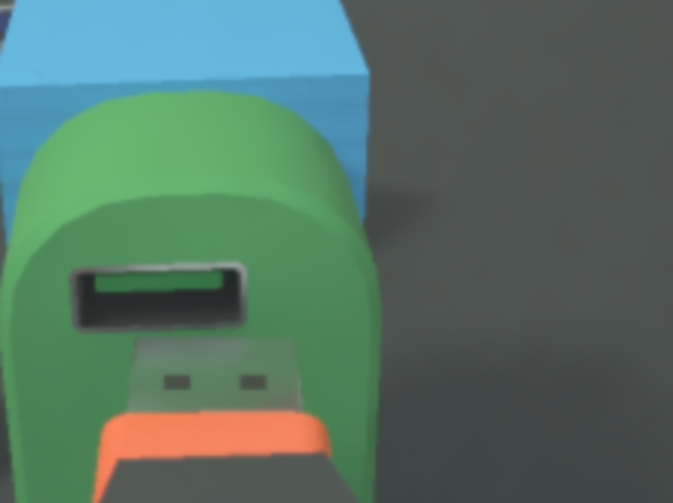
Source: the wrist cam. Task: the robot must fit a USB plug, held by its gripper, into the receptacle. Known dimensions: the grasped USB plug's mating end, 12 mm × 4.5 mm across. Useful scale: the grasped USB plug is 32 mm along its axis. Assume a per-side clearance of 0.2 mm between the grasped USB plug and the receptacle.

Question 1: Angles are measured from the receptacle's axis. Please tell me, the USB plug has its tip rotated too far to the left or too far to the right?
Too far to the right.

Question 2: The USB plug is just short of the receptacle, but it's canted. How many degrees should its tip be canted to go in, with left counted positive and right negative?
+3°

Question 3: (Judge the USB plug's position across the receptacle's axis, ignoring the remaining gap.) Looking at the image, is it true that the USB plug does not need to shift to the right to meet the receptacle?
Yes

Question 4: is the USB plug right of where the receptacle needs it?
yes

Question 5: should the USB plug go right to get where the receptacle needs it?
no

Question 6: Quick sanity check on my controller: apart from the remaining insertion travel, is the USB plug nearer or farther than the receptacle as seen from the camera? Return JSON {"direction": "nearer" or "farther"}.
{"direction": "farther"}

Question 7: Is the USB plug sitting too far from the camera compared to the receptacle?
Yes
